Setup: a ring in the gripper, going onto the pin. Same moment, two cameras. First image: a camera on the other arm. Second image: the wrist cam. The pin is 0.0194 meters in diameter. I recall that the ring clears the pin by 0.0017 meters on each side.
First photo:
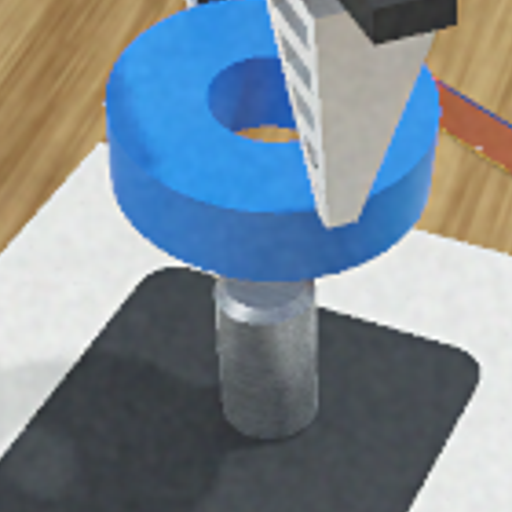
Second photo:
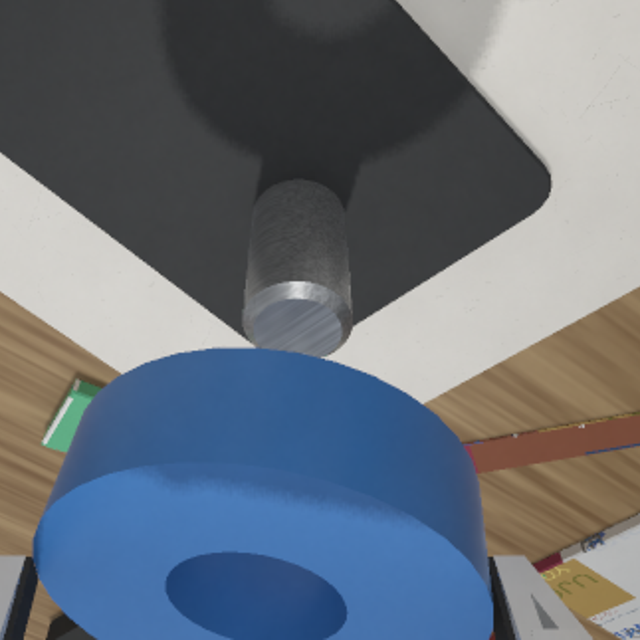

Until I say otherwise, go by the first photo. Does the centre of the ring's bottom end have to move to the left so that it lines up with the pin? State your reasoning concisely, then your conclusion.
Leading end at (271, 168), pin at (264, 282)
Gap along the axis ≈ 28.9 mm
Pushed straight on, it lands at (276, 291)
Its miss has a component of 11.0 px to the right
Scale that way ≈ 5.29 px/mm
Offset = 11.0 / 5.29 = 2.1 mm
So: Yes
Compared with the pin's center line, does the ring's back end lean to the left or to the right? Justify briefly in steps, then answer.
Leading end at (271, 168)
10 mm back along its center line: (272, 124)
If it were straight, that would be at (269, 122)
The difference has a component of 3.2 px to the right
At about 5.81 px/mm, that's 3.2 / 5.81 = 0.6 mm
Its back end leans asin(0.6 / 10) = 3° that way, so its leading end points to the left
So: Right
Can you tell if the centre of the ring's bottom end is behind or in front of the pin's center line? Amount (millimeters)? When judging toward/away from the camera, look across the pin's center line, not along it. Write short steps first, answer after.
The first photo: leading end at (271, 168), pin at (264, 282)
The second photo: leading end at (271, 485), pin at (297, 331)
Let g be the gap along the axis, d the offset away from the first photo's camera, and s the offset to the right in the first photo
s ≈ 2.1 mm
In the first photo it looks 19.8 mm out along the axis: 0.75 g + 0.66 d = 19.8
In the second photo it looks -3.5 mm across the axis (right is positive): 0.94 d - 0.34 s = -3.5
Solving: g = 29.0 mm, d = -3.0 mm
So: In front, 3.0 mm
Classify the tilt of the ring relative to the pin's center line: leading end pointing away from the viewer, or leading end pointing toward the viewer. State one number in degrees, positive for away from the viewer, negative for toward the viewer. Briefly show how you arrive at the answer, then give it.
Leading end at (271, 168)
10 mm back along its center line: (272, 124)
If it were straight, that would be at (269, 122)
The difference has a component of 2.6 px toward the viewer
At about 3.46 px/mm, that's 2.6 / 3.46 = 0.8 mm
Its back end leans asin(0.8 / 10) = 5° that way, so its leading end points away from the viewer
So: 5
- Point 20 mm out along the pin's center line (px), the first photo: (260, 198)
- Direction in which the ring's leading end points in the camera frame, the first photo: [-0.05, 0.64, 0.77]
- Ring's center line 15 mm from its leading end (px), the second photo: (255, 595)
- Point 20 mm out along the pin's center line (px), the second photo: (296, 428)
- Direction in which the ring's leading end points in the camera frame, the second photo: [0.14, -0.56, 0.82]
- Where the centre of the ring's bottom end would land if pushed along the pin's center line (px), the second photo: (277, 335)
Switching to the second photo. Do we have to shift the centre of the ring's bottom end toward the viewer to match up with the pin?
Yes
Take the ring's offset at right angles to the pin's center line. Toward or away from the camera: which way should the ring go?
Toward the camera
